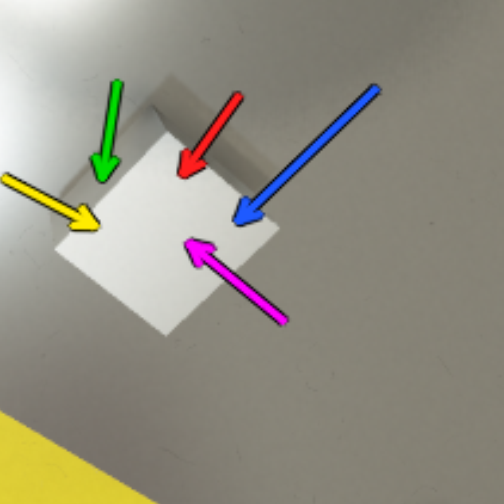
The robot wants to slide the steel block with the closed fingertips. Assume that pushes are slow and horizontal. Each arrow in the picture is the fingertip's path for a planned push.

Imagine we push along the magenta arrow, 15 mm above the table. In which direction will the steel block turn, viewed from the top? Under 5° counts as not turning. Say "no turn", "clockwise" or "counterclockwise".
no turn
